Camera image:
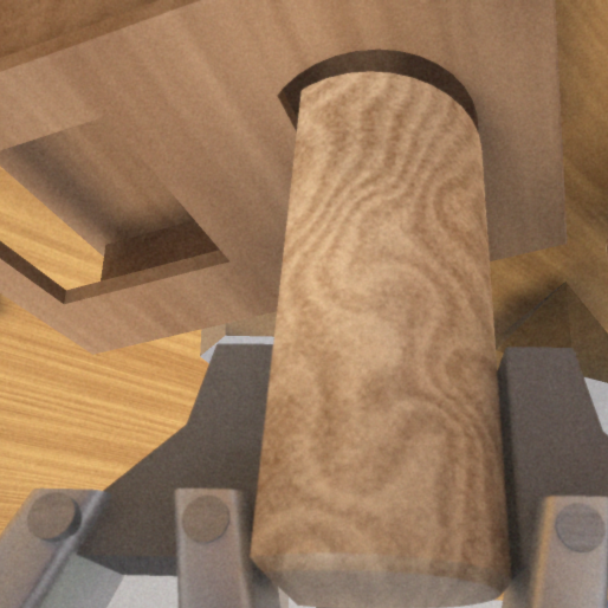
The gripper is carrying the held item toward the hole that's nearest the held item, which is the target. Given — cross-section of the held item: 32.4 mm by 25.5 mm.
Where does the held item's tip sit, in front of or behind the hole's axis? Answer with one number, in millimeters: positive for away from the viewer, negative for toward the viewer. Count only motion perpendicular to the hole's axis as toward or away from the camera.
-1
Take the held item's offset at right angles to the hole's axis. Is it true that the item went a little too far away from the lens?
No
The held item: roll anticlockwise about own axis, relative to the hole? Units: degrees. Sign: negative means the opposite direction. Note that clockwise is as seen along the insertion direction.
-15
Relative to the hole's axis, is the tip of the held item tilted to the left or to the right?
right
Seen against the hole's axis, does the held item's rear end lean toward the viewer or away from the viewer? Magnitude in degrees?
0°
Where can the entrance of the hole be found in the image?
(370, 144)
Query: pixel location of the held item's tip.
(373, 156)
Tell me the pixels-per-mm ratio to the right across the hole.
6.4
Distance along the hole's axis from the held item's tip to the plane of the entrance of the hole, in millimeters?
4 mm
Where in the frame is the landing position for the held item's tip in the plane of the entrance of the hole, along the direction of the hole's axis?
(371, 139)
